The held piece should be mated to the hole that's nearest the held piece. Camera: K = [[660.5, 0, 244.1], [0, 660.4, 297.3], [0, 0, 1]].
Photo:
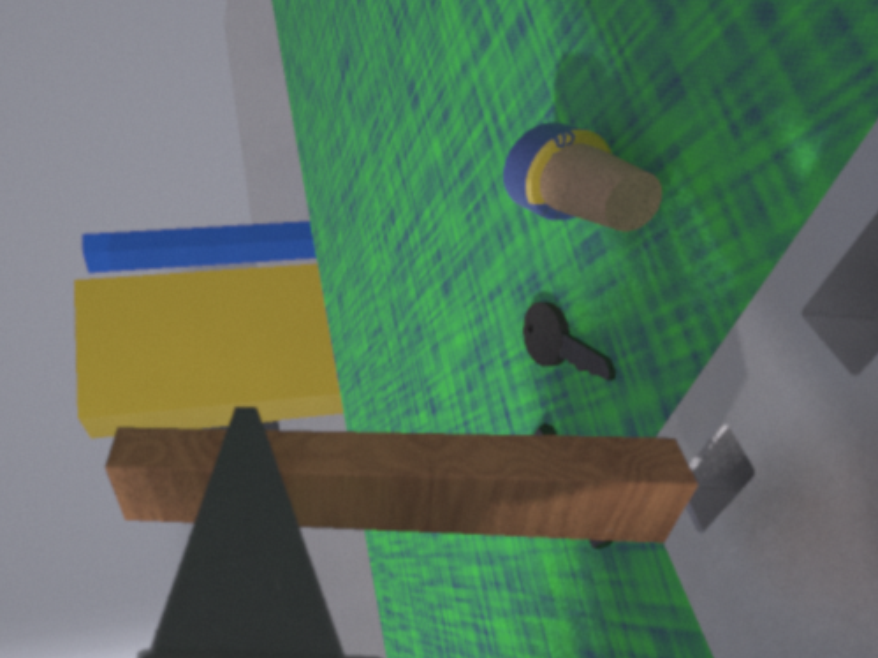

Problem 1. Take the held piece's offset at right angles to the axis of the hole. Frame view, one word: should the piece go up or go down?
up
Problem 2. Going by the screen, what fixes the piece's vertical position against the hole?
Bring it higher
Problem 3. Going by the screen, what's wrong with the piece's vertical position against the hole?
It's low
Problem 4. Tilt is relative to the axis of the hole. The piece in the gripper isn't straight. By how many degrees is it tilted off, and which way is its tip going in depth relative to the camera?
7.0°, tip toward the camera
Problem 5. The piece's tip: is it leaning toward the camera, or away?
toward
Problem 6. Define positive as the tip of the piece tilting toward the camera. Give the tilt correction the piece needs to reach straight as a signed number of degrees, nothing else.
-7.0
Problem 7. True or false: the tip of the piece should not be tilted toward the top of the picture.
True
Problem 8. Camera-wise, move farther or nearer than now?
Farther
